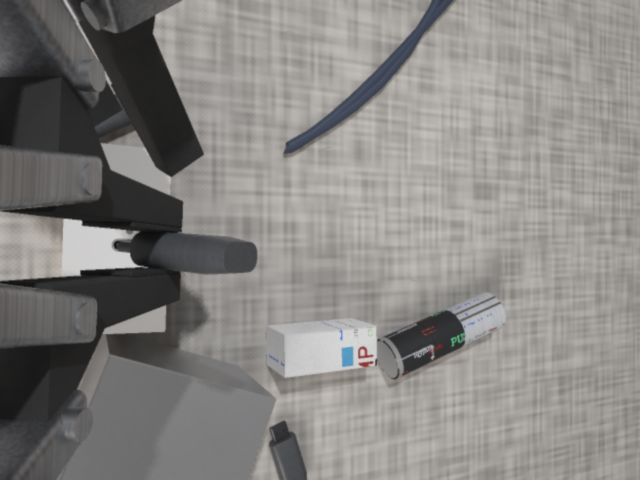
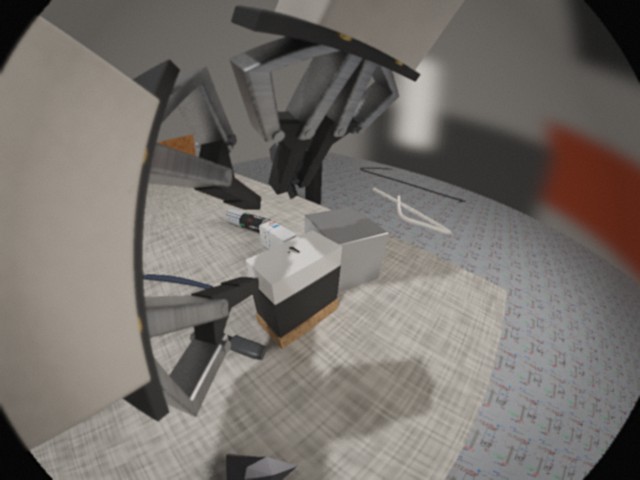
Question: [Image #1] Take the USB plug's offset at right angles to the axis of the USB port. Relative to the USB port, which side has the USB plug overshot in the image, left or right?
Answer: Left
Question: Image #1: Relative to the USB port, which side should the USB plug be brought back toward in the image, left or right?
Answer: Right
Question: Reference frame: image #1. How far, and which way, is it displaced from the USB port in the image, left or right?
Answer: 2.0 mm left
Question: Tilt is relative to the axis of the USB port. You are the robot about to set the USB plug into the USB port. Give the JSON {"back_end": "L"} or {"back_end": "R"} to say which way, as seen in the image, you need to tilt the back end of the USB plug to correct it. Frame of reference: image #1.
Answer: {"back_end": "L"}
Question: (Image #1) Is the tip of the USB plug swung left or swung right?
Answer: It's swung left.
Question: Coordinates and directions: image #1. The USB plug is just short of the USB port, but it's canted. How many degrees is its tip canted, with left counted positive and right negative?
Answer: +35°
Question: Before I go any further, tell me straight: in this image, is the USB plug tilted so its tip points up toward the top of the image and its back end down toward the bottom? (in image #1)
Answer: Yes
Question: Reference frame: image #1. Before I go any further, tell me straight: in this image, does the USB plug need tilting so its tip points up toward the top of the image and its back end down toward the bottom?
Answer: No
